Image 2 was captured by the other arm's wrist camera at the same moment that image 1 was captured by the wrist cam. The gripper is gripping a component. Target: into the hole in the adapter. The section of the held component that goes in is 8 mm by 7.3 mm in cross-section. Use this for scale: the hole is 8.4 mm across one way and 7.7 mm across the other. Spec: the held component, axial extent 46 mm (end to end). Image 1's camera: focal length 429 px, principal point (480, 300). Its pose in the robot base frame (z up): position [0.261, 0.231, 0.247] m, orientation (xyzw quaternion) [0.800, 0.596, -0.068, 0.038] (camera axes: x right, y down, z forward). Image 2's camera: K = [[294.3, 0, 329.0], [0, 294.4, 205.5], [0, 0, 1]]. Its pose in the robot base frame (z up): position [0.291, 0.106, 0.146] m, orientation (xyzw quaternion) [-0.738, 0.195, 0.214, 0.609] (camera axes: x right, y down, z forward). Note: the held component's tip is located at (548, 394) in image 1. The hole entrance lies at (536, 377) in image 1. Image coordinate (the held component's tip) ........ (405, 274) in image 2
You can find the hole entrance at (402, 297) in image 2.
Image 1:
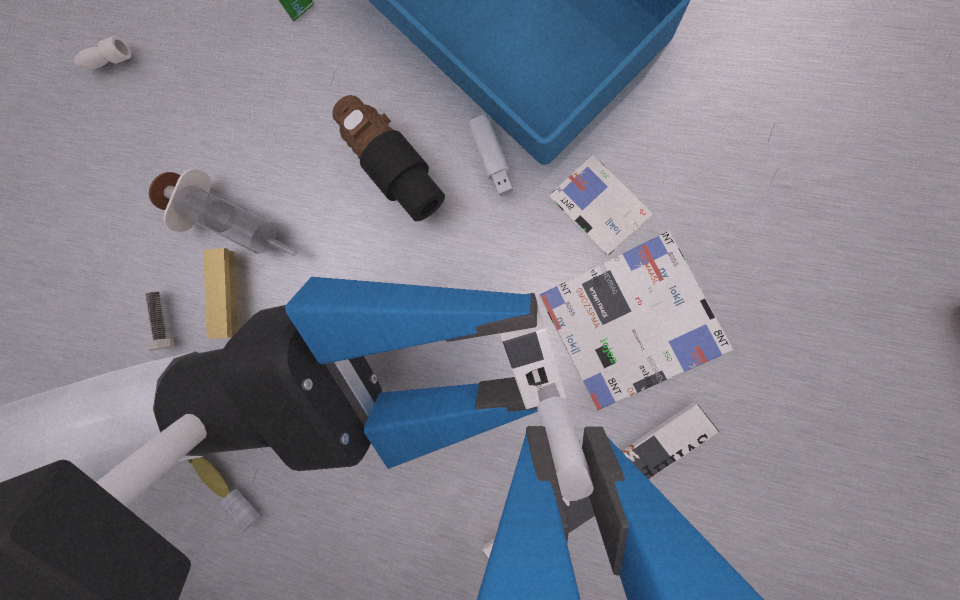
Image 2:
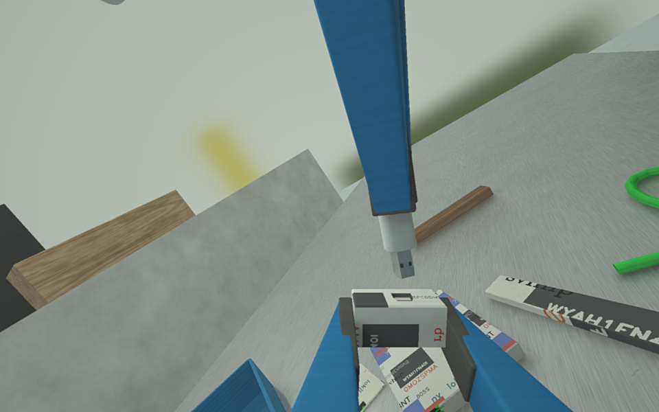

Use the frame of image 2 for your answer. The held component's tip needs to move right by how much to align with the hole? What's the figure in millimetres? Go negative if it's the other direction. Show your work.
Tip at (405, 274), hole at (402, 297)
Gap along the axis ≈ 8.9 mm
Pushed straight in, it lands at (404, 294)
Its miss has a component of 2.0 px right
Scale that way ≈ 2.45 px/mm
Offset = 2.0 / 2.45 = 0.8 mm
=> -0.8
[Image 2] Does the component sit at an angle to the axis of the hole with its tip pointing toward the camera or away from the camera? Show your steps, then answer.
If it were straight, the component would be seen about 71° from end-on
It's seen about 67° from end-on
Its rear end leans 71 - 67 = 4° toward the camera, so its tip points away from the camera
=> away
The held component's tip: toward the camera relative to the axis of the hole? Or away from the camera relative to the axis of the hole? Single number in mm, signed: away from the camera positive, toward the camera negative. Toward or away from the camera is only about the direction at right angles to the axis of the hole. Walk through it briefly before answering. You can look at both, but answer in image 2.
Image 2: tip at (405, 274), hole at (402, 297)
Image 1: tip at (548, 394), hole at (536, 377)
Let g be the gap along the axis, d the offset away from image 2's camera, and s the offset to the right in image 2
s ≈ 0.8 mm
In image 2 it looks 9.3 mm out along the axis: 0.92 g + 0.4 d = 9.3
In image 1 it looks 2.5 mm across the axis (right is positive): 0.97 d - 0.25 s = 2.5
Solving: g = 8.9 mm, d = 2.8 mm
=> 2.8
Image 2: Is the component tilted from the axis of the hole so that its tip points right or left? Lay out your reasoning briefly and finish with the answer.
Tip at (405, 274)
20 mm back along its center line: (397, 229)
If it were straight, that would be at (407, 227)
The difference has a component of 9.7 px left
At about 2.49 px/mm, that's 9.7 / 2.49 = 3.9 mm
Its rear end leans asin(3.9 / 20) = 11° that way, so its tip points right
=> right
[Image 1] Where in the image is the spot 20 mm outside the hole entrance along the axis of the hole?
(548, 414)
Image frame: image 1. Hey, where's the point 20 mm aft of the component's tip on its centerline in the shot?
(558, 426)
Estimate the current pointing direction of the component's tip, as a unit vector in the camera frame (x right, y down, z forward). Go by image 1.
[0.00, -0.32, 0.95]
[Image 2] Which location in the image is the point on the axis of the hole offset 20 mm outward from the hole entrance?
(404, 250)
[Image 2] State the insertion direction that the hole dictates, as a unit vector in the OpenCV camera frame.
[0.00, 0.99, 0.12]
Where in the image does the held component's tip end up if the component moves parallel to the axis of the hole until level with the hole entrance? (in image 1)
(543, 378)
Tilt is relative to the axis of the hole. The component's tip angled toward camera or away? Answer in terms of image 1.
away
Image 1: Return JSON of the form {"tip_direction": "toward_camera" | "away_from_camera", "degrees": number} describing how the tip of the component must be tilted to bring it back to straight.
{"tip_direction": "toward_camera", "degrees": 12}
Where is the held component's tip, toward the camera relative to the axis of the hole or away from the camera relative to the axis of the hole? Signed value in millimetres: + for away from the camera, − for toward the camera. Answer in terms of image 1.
1.5
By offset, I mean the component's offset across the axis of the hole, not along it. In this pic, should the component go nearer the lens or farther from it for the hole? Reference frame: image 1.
Nearer
